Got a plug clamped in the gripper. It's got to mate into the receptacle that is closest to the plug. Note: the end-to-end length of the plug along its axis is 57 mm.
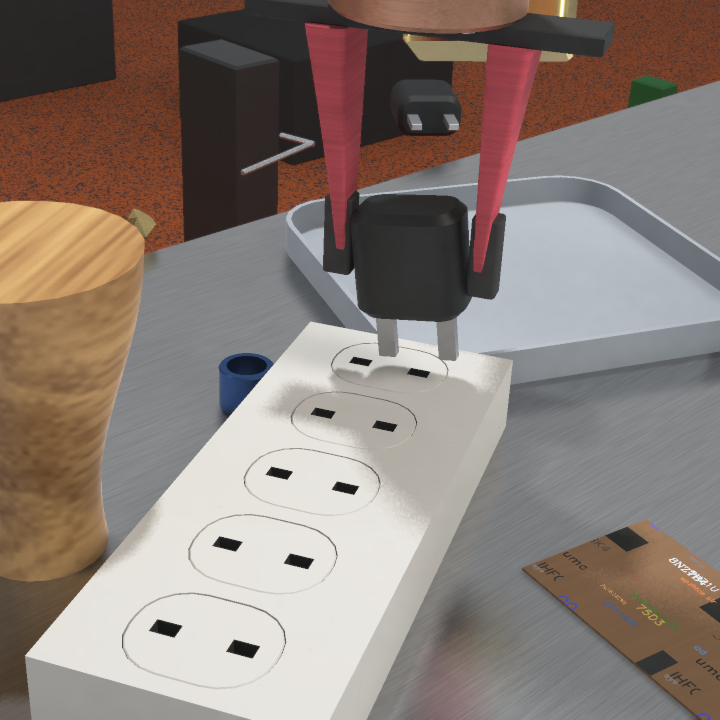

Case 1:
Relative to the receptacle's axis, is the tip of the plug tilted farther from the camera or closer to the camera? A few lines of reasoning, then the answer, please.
Tip at (418, 356)
50 mm back along its center line: (409, 224)
If it were straight, that would be at (428, 225)
The difference has a component of 1.7 px farther from the camera
At about 1.13 px/mm, that's 1.7 / 1.13 = 1.5 mm
Its upper end leans asin(1.5 / 50) = 2° that way, so its tip points closer to the camera
So: Closer

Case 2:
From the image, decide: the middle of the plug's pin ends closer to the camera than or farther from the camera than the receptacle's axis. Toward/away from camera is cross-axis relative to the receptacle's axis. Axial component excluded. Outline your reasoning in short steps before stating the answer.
Tip at (418, 356), receptacle at (389, 367)
Gap along the axis ≈ 8.5 mm
Pushed straight in, it lands at (417, 377)
Its miss has a component of 8.7 px closer to the camera
Scale that way ≈ 1.34 px/mm
Offset = 8.7 / 1.34 = 6.5 mm
So: Closer

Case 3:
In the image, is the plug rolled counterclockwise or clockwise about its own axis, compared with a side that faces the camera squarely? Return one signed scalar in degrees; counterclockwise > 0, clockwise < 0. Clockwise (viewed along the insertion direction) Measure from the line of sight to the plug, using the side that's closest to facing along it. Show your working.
Across its tip, its midline runs from (380, 354) to (457, 359)
Square to the camera, that would run from (379, 359) to (458, 353)
So it's rolled about 17° clockwise
So: -17

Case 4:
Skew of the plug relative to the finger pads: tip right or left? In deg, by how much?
Right, 7°

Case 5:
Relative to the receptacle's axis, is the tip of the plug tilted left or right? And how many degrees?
Right, 7°

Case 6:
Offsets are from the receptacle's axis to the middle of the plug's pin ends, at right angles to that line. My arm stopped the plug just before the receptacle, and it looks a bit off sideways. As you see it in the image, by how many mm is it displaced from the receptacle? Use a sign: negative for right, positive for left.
-10.2 mm

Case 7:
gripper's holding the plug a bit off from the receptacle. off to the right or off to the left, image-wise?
to the right
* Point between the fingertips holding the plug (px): (409, 280)
